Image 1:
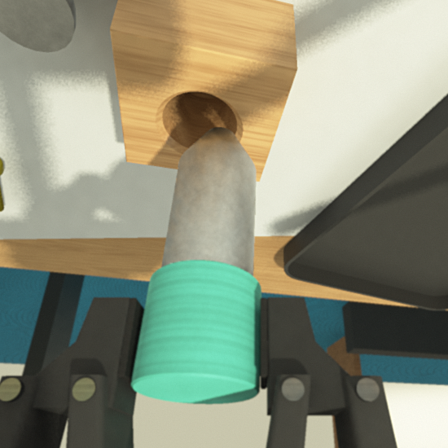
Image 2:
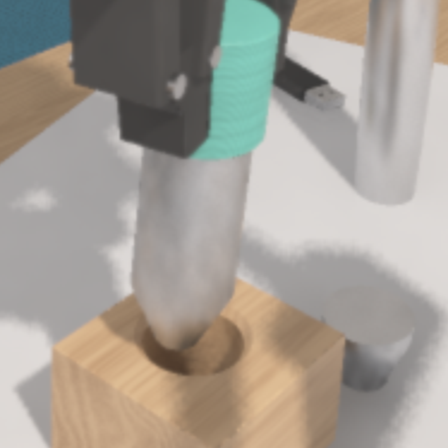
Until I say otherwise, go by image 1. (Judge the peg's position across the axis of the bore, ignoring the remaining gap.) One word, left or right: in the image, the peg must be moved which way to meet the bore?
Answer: left
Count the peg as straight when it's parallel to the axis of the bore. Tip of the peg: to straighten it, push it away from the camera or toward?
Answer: Toward
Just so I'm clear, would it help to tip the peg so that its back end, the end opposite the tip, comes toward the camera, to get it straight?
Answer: No
